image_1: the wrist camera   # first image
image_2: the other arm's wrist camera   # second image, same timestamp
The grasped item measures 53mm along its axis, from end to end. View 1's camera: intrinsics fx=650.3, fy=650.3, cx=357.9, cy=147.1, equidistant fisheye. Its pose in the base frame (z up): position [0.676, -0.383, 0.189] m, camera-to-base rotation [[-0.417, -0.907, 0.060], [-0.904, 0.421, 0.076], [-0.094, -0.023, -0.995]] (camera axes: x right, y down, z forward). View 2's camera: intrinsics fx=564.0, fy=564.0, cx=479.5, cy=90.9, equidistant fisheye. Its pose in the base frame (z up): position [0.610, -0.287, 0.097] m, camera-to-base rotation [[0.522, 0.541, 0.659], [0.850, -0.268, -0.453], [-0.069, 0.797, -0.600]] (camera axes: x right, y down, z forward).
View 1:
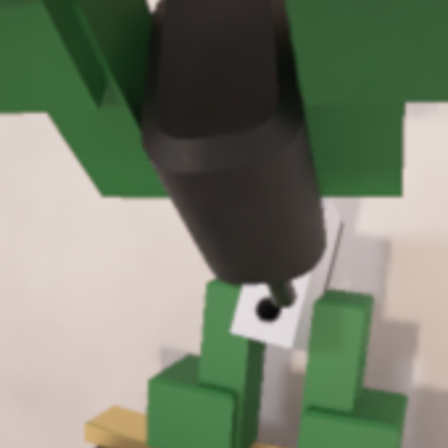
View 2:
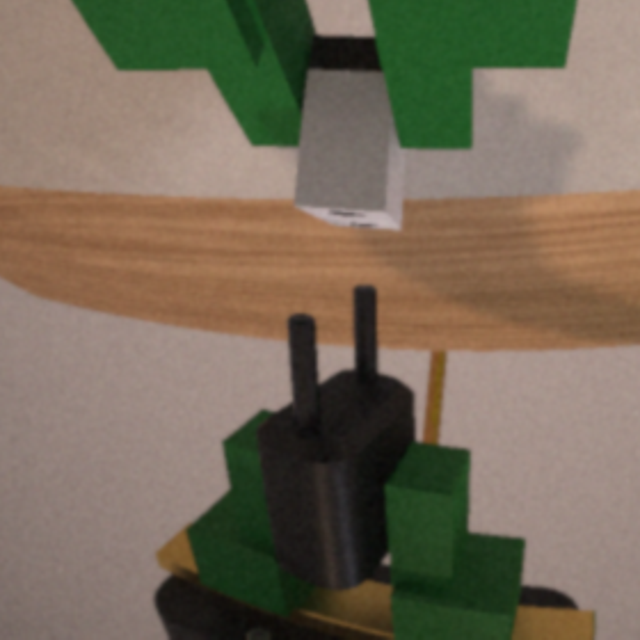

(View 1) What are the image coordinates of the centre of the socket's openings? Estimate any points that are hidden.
(280, 264)

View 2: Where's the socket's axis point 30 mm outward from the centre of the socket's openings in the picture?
(349, 401)

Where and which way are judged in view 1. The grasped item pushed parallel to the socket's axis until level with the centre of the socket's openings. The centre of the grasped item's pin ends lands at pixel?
(294, 262)

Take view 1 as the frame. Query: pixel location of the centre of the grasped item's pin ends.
(280, 250)

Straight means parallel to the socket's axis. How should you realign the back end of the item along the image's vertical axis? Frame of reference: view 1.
Tilt it down

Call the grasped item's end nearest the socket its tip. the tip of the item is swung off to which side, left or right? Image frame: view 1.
left

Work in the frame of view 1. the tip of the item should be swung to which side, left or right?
right

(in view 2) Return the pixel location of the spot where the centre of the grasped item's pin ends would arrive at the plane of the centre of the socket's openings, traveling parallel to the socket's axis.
(339, 219)

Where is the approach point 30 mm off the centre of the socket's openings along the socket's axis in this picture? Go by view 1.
(240, 231)

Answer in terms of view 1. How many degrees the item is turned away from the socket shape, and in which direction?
22° counterclockwise

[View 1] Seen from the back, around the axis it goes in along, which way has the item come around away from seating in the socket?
Counterclockwise

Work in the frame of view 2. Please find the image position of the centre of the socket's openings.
(355, 220)

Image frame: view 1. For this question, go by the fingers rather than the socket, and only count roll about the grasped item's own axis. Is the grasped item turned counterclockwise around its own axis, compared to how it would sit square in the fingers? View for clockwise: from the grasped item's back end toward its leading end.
Yes

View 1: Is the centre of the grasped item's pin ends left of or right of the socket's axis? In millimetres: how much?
Right, 3.0 mm

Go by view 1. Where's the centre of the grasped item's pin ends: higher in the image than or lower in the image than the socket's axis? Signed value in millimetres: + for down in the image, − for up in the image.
-0.2

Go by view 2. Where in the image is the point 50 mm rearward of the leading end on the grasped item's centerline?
(350, 532)

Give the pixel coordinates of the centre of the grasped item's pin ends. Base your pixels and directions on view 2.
(335, 300)

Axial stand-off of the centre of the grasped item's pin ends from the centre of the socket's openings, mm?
13.5 mm

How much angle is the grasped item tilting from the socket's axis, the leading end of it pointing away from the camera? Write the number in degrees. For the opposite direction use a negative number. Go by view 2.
-15

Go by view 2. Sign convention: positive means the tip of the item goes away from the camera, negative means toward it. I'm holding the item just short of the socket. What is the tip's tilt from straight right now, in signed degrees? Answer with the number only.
-15
